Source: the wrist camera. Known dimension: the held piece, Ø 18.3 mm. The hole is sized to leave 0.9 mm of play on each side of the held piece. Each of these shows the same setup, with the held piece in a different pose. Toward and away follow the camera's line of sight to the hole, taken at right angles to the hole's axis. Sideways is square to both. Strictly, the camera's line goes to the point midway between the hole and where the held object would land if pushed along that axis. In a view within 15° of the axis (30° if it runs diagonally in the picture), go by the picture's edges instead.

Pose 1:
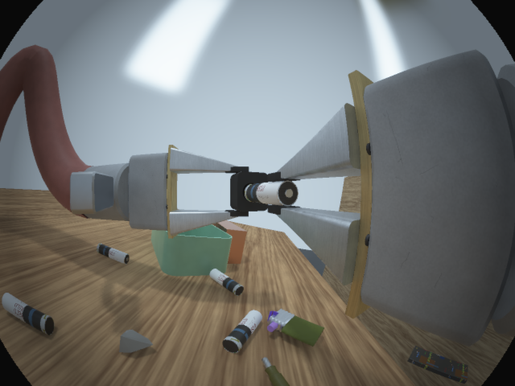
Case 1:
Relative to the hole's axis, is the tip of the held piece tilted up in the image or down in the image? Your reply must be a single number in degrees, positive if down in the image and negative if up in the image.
0.0
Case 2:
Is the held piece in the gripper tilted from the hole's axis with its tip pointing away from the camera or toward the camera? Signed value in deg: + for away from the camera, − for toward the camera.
0.0
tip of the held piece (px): (252, 193)

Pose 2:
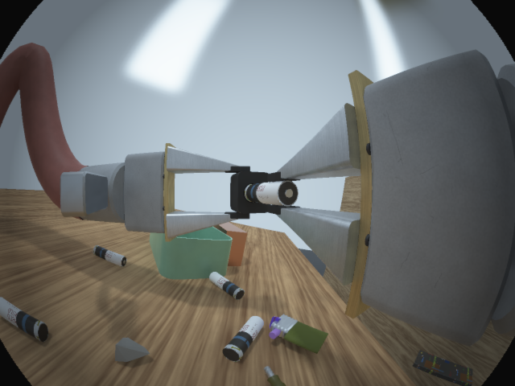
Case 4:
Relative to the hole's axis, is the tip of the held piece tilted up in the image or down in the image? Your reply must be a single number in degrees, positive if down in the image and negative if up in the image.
0.0
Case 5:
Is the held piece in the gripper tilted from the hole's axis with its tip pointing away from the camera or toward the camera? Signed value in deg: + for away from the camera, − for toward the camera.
0.0
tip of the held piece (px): (252, 193)

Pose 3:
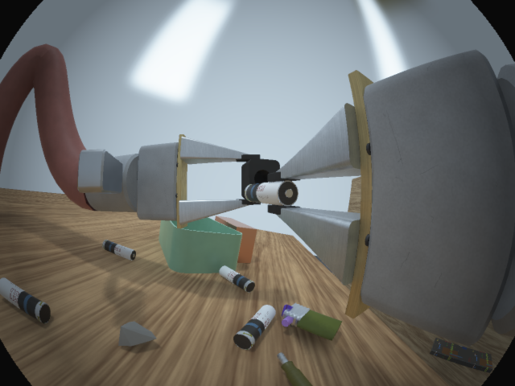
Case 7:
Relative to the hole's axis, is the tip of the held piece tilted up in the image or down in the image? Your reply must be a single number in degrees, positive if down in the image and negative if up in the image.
-3.0
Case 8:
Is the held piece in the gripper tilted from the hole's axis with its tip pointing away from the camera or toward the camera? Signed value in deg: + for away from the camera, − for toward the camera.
-1.7
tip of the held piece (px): (252, 193)

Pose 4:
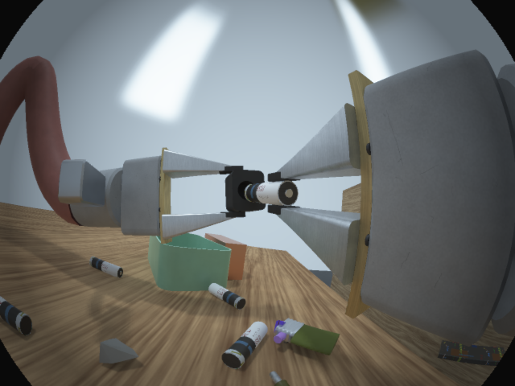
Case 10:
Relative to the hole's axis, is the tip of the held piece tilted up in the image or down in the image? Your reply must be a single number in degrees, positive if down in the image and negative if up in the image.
-8.0
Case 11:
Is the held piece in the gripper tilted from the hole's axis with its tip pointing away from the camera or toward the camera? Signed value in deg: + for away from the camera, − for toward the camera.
3.4
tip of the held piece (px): (252, 193)
